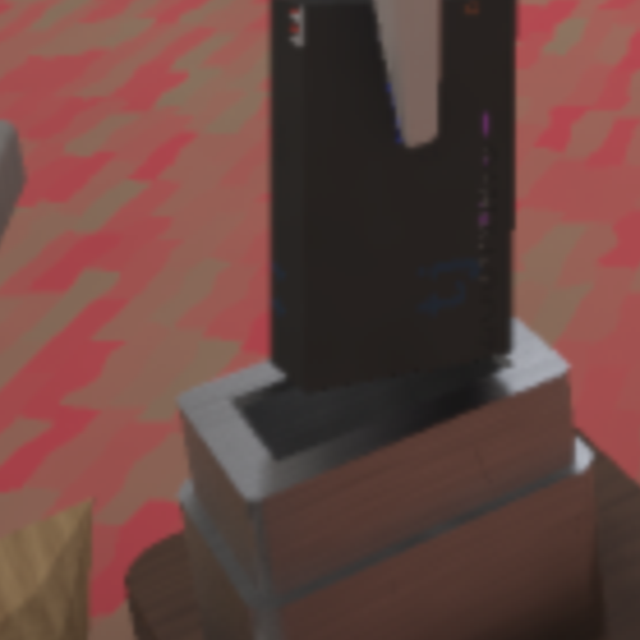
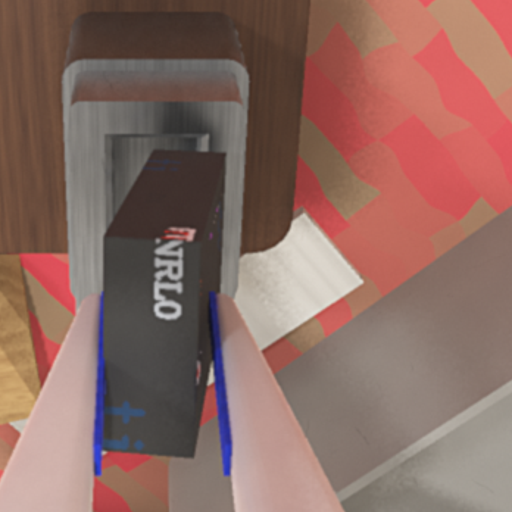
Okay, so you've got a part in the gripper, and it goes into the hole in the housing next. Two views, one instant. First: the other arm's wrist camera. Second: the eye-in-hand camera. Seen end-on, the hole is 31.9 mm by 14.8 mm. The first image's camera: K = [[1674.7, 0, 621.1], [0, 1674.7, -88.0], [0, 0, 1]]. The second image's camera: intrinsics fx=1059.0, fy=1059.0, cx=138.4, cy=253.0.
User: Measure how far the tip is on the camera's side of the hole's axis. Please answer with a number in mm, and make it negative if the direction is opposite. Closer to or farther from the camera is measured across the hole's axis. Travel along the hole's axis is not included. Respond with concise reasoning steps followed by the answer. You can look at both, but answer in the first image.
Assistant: The first image: tip at (393,359), hole at (373,382)
The second image: tip at (187,235), hole at (155,226)
Let g be the gap along the axis, d the offset away from the first image's camera, and s the offset to the right in the first image
s ≈ 2.9 mm
In the first image it looks 2.4 mm out along the axis: 0.84 g + 0.54 d = 2.4
In the second image it looks 5.2 mm across the axis (right is positive): -0.92 d + 0.39 s = 5.2
Solving: g = 5.7 mm, d = -4.4 mm
Answer: 4.4

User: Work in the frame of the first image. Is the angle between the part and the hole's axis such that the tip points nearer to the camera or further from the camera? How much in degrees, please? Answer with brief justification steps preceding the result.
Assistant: If it were straight, the part would be seen about 58° from end-on
It's seen about 70° from end-on
Its rear end leans 70 - 58 = 12° further from the camera, so its tip points nearer to the camera
Answer: Nearer, 12°

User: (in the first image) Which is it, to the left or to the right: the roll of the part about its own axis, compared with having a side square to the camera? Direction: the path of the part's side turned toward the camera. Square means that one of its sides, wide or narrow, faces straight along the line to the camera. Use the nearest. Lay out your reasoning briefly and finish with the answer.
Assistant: Across its tip, its midline runs from (287,379) to (492,340)
Square to the camera, that would run from (279,362) to (504,356)
So it's rolled about 25° to the right
Answer: Right

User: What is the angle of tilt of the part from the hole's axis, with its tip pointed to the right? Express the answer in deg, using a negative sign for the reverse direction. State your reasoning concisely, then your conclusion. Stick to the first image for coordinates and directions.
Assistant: Tip at (393,359)
20 mm back along its center line: (394,208)
If it were straight, that would be at (375,221)
The difference has a component of 20.7 px to the right
At about 7.96 px/mm, that's 20.7 / 7.96 = 2.6 mm
Its rear end leans asin(2.6 / 20) = 7° that way, so its tip points to the left
Answer: -7

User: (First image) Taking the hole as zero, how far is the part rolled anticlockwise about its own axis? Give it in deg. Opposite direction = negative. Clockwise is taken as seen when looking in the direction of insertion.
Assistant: 0
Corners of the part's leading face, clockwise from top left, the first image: (270,364), (471,327), (513,354), (304,395)
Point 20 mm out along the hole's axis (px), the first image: (355,248)
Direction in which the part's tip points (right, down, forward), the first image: [-0.02, 1.00, 0.09]
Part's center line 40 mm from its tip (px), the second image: (157,327)
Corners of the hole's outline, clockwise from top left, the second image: (111,140), (201,140), (196,305), (113,305)
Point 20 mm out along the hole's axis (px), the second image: (157,287)
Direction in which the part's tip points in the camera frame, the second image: [0.14, -0.31, 0.94]
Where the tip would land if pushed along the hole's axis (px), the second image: (186,220)
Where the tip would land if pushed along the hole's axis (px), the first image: (398,396)
